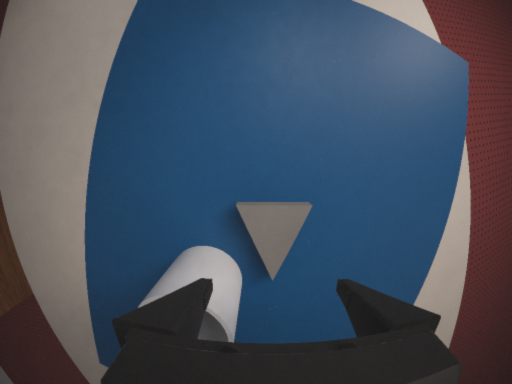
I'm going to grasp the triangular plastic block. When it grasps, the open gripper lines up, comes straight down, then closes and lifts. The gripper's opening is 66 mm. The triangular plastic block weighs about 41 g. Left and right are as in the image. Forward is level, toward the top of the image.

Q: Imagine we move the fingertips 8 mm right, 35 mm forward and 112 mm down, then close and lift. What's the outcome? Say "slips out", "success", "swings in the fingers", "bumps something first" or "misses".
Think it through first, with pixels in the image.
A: Open fingertips: [241, 189] and [311, 190]
Their height above the table: 7 mm
Way in: clear.
Between the pads: nothing. They close 8 mm to the side of it.
Answer: misses
